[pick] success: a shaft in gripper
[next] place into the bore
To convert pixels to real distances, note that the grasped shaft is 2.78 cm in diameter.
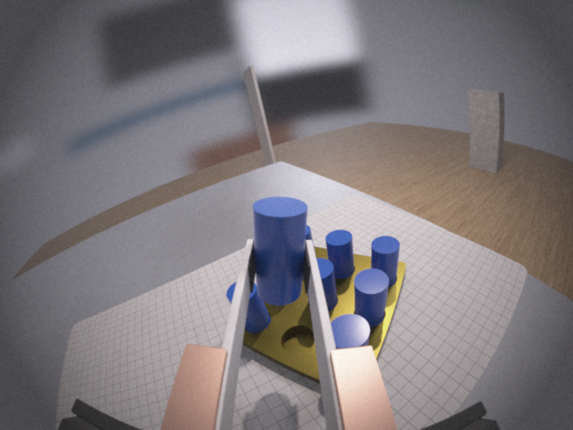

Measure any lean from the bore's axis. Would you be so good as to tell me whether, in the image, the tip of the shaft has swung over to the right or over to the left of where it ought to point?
It has swung 14° over to the left.
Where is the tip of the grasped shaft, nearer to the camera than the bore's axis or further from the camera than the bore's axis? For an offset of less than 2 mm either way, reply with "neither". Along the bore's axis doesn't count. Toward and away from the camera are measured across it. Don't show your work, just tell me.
nearer
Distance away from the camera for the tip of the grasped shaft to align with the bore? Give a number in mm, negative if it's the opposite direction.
8.0
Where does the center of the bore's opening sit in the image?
[297, 339]
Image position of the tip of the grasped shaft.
[279, 289]
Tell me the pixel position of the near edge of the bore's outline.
[303, 352]
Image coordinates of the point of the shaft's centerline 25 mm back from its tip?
[279, 257]
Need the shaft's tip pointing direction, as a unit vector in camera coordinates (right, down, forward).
[-0.03, 0.92, 0.40]
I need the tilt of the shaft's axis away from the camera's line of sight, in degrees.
47
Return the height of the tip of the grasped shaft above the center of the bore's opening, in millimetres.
75.7
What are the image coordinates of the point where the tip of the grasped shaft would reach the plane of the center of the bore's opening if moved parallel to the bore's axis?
[299, 346]
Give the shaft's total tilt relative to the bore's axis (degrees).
14
